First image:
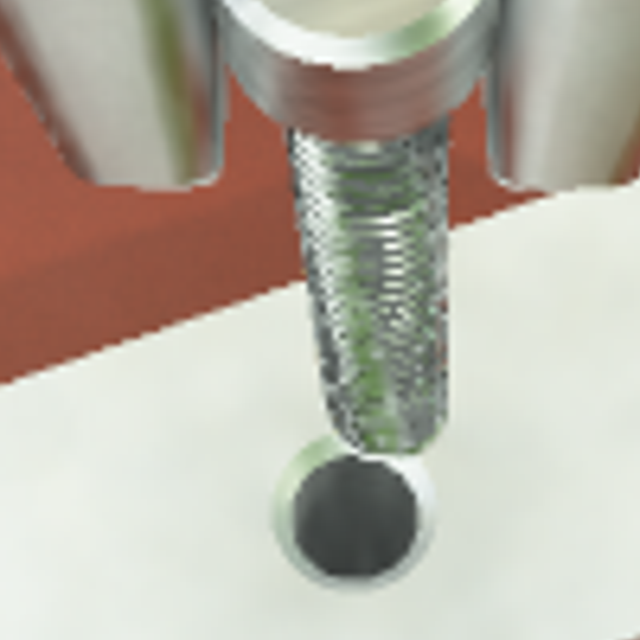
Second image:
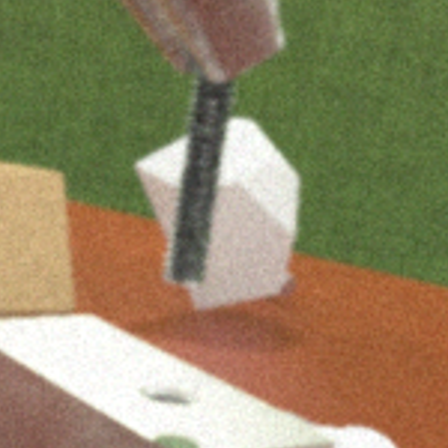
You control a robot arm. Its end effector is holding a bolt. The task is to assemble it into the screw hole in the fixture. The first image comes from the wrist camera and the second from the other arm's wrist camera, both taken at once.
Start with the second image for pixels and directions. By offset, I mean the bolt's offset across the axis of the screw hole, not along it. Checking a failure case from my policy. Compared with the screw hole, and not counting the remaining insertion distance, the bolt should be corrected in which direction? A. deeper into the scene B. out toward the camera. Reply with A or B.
B

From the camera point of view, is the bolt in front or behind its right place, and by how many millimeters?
Behind, 2 mm

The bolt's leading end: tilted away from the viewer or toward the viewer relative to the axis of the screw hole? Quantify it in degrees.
Away, 1°
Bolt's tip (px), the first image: (386, 405)
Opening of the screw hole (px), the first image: (354, 511)
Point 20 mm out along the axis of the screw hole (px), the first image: (351, 408)
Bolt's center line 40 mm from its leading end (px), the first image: (364, 89)
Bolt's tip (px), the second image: (183, 280)
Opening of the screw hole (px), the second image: (169, 395)
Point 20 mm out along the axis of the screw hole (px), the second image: (184, 290)
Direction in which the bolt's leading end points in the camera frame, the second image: [-0.13, 0.95, 0.29]
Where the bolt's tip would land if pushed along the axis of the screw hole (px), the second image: (167, 391)
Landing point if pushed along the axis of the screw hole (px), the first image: (386, 515)
